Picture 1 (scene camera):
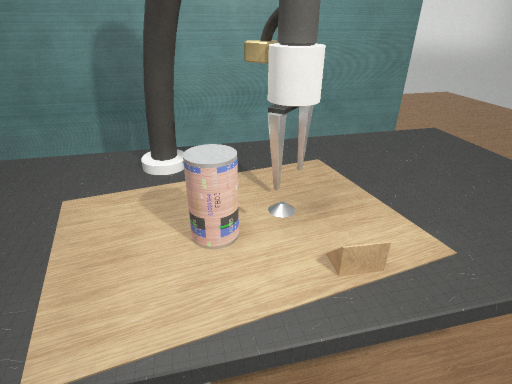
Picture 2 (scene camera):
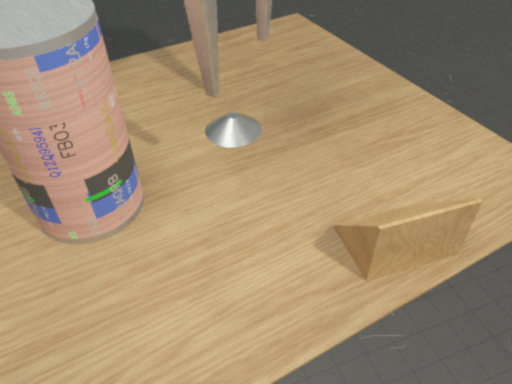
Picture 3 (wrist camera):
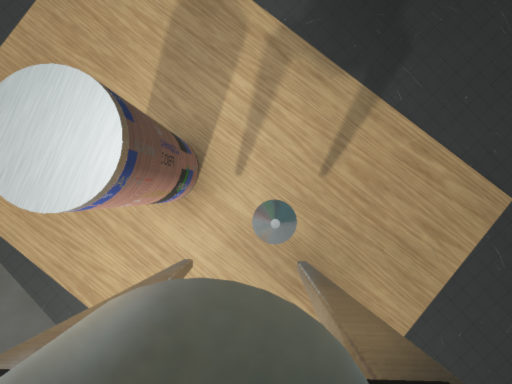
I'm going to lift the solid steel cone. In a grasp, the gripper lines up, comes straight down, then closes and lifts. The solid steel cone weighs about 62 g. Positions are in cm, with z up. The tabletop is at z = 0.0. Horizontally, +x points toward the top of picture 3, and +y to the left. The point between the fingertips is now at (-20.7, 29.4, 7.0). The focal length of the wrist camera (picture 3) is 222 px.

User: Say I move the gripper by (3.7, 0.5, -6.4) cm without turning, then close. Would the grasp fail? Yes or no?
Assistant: Yes

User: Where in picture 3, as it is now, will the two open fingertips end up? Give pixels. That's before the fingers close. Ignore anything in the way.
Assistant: (207, 203) and (280, 204)

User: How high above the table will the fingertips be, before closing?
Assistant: 0.6 cm
